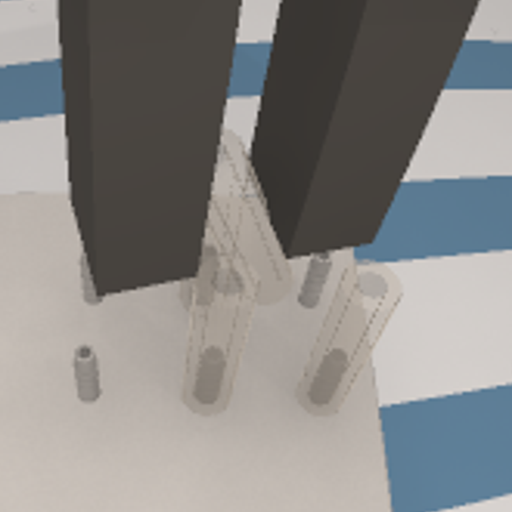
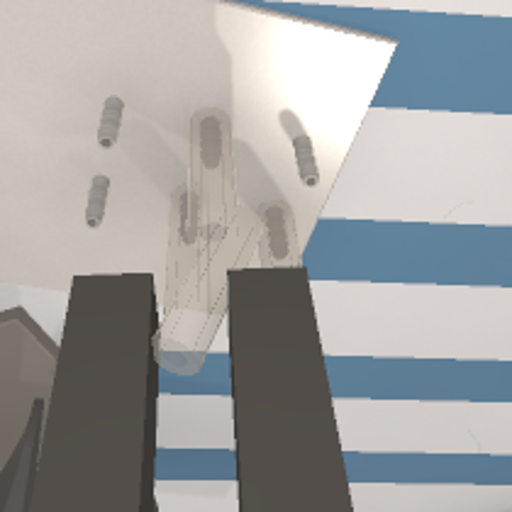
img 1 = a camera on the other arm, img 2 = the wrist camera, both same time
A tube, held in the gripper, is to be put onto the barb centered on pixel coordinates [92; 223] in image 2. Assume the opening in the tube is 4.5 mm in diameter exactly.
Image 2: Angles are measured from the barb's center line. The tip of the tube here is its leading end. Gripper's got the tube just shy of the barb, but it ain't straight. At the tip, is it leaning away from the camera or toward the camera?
Toward
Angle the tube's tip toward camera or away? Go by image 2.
away
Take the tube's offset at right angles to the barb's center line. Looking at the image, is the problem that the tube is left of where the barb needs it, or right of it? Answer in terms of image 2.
It's right of it.
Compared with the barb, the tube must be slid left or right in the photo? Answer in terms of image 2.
Left
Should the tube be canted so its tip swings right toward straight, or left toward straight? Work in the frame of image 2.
Left
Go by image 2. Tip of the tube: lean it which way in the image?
Left
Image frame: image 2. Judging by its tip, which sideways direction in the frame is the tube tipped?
Right
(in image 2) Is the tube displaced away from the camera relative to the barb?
No
